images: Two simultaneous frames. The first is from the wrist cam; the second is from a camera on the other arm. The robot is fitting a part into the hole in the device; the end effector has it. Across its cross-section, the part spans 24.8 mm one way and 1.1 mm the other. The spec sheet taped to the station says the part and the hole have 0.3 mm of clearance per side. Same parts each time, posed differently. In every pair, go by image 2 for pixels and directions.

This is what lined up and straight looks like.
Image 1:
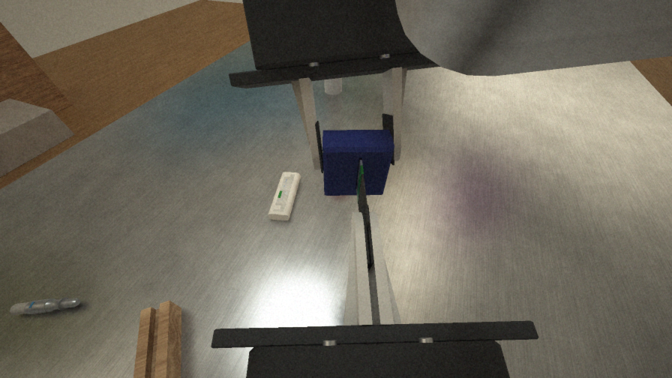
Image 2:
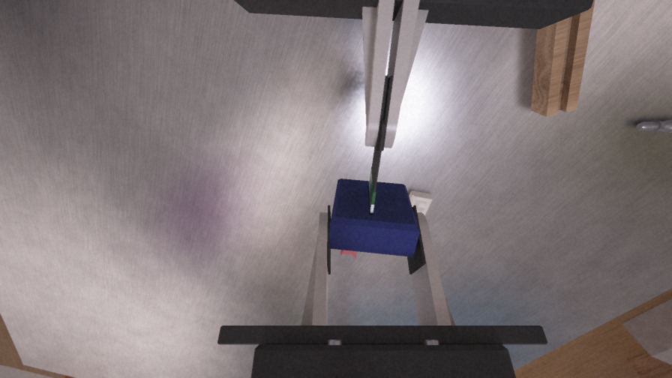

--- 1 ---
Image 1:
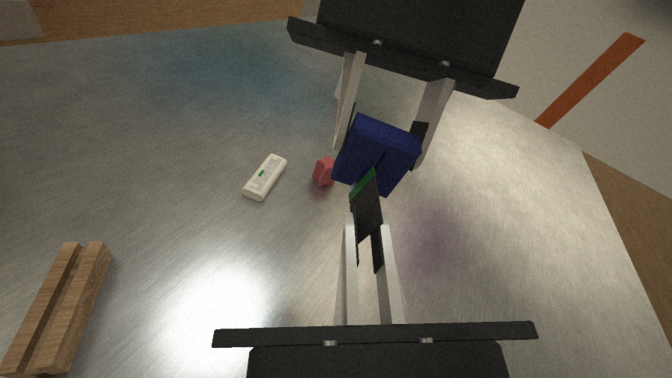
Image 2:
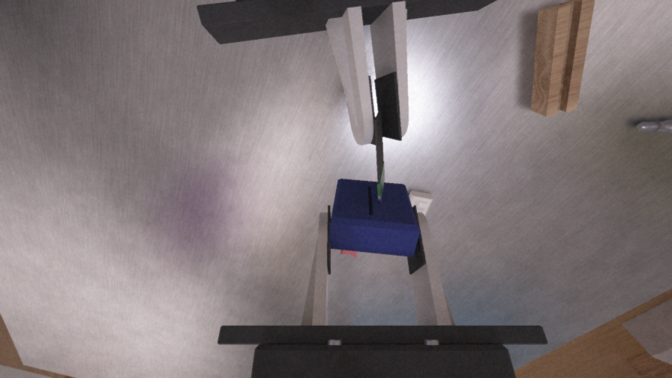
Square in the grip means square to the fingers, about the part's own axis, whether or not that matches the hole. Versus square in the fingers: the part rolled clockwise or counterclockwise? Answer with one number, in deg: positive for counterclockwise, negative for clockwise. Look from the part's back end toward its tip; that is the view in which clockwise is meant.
-27
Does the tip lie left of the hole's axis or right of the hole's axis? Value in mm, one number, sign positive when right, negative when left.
+5
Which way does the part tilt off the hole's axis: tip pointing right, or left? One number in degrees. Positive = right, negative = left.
+10
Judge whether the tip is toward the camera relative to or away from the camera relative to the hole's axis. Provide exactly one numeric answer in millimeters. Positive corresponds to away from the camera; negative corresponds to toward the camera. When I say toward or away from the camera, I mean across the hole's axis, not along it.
+8

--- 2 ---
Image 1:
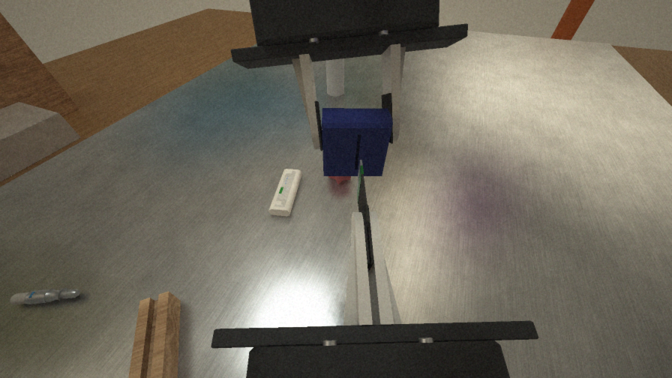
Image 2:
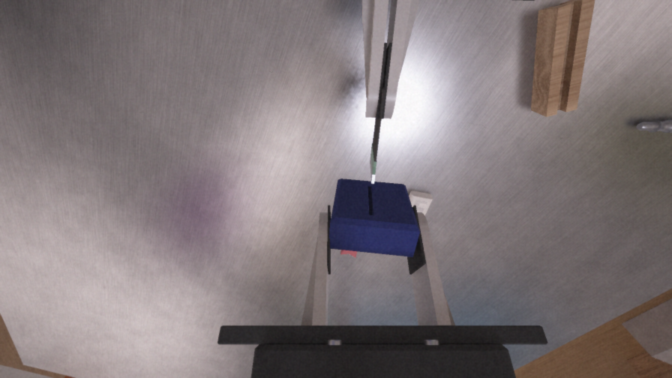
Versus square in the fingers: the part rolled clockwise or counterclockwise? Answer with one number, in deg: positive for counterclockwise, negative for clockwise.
0
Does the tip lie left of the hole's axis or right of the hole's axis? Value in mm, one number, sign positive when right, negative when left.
-1
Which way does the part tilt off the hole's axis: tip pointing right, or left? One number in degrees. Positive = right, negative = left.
+1
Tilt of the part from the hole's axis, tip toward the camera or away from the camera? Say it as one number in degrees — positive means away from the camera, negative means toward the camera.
-1
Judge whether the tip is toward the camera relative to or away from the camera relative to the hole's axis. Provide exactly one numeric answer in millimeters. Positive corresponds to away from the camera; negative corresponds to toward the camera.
+7
